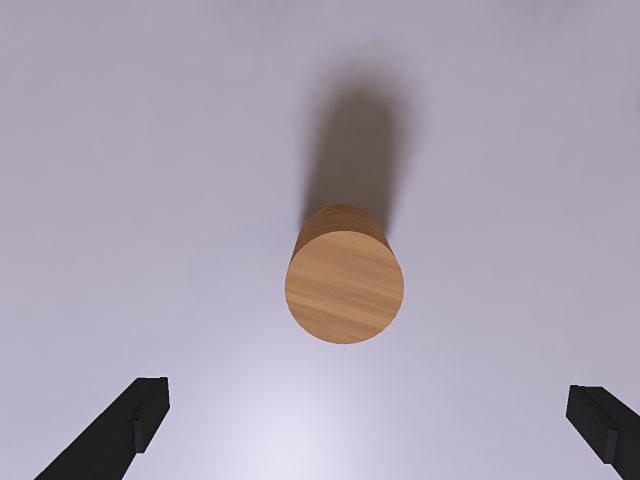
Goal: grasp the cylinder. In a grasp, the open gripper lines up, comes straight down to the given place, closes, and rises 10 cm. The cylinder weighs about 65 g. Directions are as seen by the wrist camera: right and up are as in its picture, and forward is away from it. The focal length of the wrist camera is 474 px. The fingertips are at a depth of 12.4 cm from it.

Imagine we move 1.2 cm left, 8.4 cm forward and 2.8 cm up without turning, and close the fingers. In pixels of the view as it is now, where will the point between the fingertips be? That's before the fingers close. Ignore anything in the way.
(321, 269)

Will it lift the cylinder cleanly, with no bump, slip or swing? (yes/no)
yes
